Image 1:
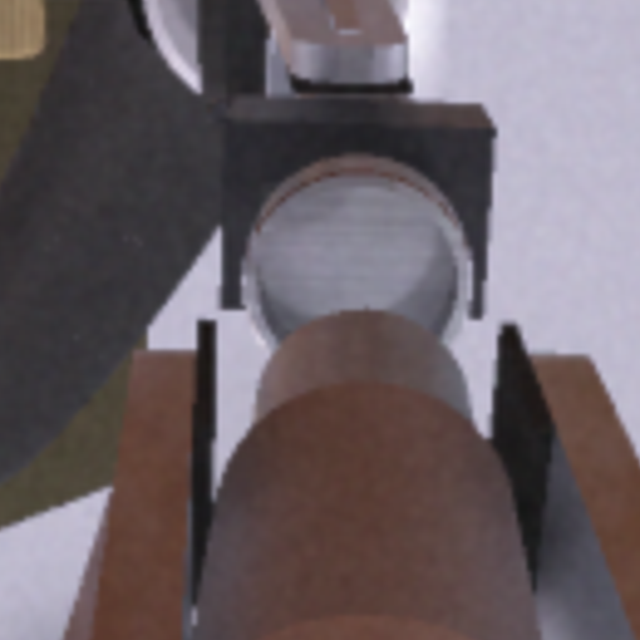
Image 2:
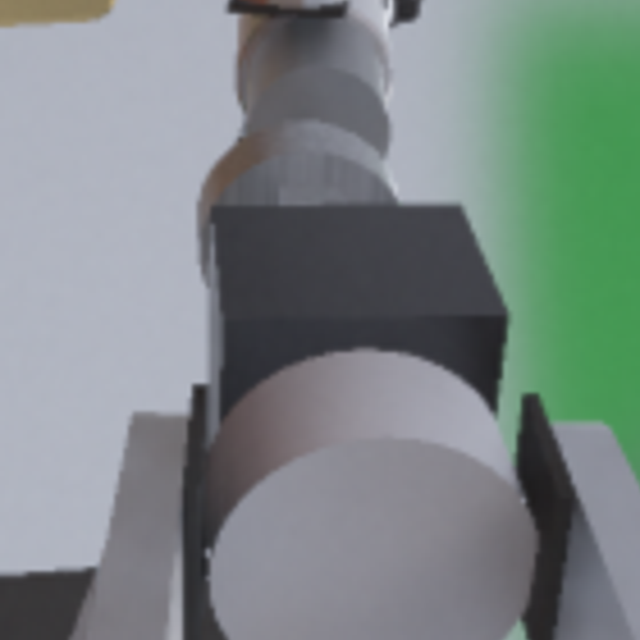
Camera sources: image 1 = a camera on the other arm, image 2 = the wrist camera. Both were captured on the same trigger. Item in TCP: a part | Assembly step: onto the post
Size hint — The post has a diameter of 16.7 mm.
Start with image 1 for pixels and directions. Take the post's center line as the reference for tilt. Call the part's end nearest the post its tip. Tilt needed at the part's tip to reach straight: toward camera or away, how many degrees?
Away, 5°
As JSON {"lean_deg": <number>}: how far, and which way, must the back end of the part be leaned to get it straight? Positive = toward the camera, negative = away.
{"lean_deg": 5}
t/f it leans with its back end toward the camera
false
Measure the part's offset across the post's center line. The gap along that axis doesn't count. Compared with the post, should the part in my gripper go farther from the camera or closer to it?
It should go farther from the camera.
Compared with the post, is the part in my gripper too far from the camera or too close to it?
It's too close to the camera.
